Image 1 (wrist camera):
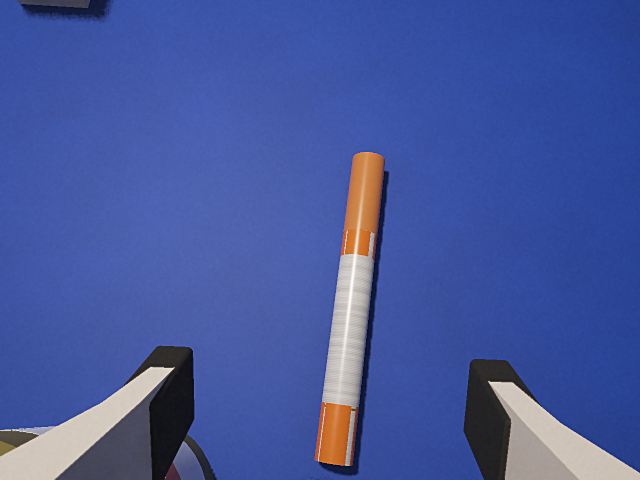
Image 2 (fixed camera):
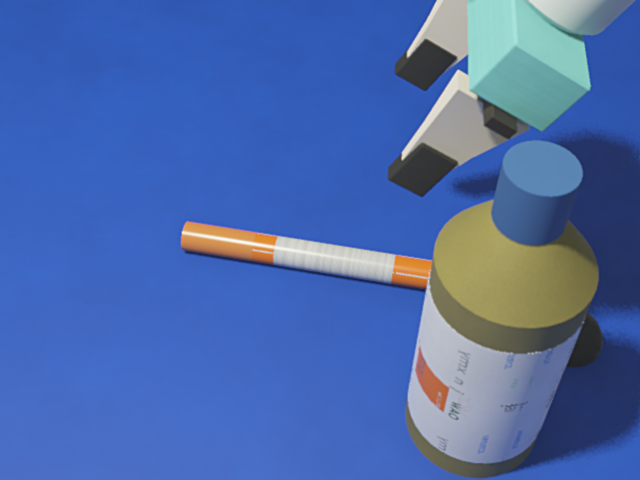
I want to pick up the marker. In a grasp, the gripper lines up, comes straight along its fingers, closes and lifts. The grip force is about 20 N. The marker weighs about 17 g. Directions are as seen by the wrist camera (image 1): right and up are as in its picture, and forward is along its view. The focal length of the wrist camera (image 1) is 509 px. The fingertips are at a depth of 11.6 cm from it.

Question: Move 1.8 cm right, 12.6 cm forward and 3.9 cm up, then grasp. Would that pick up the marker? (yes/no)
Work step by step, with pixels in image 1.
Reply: Open fingertips: (297, 226) and (427, 231)
Their height above the table: 0.9 cm
Way in: clear.
The fingers overlap it by 1.3 cm from their tips.
Width at the pads: 1.6 cm
Once gripped, the pads press on it head-on.
Weight: about 17 g
Center of mass: (352, 296)
The pads can hold that.
Answer: yes
